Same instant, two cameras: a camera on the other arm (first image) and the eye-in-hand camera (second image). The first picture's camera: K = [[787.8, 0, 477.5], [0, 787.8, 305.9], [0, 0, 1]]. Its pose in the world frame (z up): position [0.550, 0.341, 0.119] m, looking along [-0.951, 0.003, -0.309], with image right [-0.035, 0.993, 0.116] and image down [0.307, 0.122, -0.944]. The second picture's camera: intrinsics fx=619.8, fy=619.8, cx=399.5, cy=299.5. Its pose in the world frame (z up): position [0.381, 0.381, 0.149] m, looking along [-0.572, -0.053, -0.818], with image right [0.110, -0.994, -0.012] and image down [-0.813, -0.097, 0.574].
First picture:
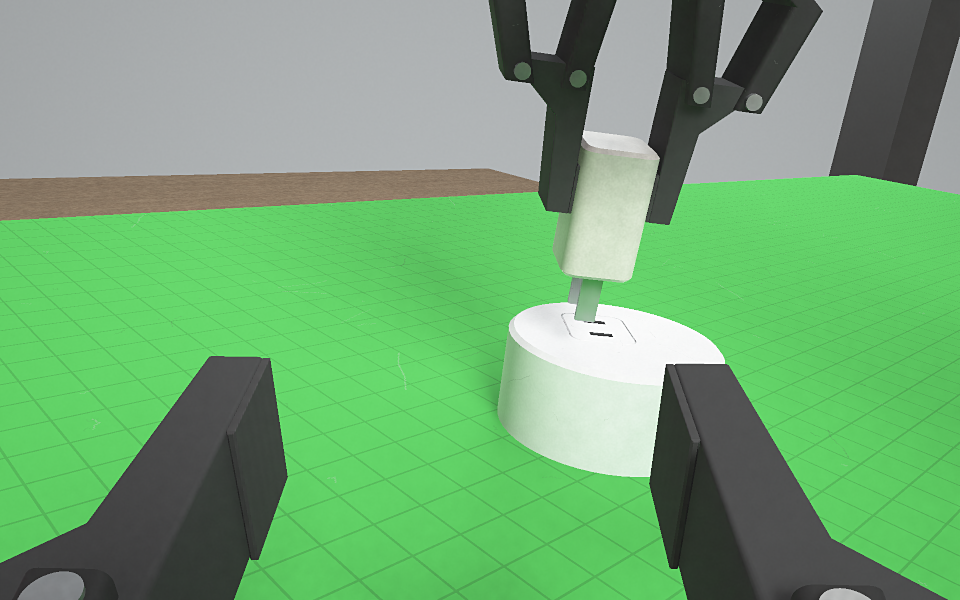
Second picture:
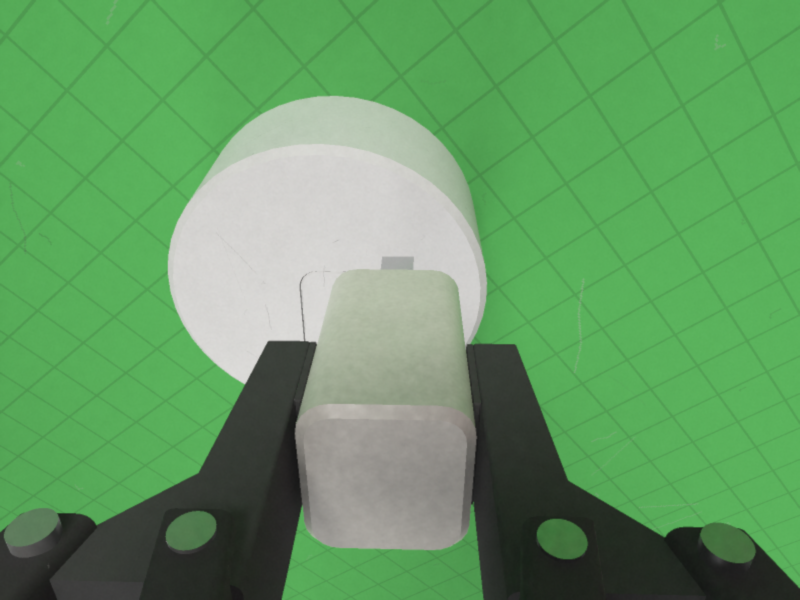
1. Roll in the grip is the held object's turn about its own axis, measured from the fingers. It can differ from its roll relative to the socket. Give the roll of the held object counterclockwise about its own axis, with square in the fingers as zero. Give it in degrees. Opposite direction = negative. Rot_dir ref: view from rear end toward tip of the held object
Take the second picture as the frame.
0

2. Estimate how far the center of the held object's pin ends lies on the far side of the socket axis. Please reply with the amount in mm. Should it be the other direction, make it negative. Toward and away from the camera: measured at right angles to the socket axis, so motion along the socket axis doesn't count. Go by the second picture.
-18.3

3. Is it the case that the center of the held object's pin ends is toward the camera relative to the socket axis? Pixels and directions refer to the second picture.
yes

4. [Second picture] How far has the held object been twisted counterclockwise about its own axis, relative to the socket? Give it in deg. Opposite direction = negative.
1

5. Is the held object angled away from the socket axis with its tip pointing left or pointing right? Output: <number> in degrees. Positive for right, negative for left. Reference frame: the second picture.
1

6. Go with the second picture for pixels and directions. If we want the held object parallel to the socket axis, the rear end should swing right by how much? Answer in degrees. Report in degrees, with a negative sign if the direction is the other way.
1

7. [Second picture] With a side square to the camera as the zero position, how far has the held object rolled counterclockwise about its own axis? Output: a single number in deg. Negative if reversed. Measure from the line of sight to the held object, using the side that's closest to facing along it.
3

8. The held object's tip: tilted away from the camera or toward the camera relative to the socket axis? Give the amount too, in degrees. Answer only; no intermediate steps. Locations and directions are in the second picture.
away, 6 degrees

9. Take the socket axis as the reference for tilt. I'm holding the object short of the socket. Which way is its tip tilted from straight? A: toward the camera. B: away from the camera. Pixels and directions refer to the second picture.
B
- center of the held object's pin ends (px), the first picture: (580, 312)
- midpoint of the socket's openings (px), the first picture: (597, 328)
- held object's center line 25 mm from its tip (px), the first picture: (595, 239)
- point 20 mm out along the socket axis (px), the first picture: (607, 272)
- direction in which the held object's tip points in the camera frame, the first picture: [-0.14, 0.90, 0.41]
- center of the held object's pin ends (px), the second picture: (398, 287)
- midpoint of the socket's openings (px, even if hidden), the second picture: (350, 322)
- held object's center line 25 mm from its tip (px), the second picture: (393, 355)
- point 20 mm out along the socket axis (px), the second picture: (343, 380)
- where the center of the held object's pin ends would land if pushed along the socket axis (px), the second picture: (398, 259)
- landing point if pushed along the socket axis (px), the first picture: (575, 343)
